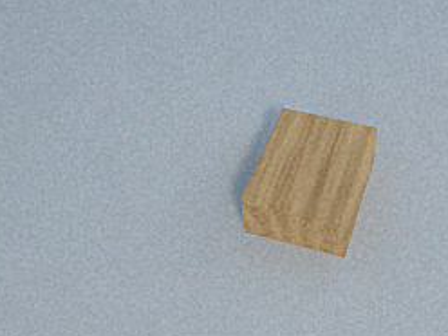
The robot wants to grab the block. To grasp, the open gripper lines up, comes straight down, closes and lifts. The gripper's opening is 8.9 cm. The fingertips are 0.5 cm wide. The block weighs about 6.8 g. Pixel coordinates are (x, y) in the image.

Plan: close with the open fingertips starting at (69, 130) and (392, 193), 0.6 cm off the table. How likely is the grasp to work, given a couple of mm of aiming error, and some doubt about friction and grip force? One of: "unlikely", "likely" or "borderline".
likely
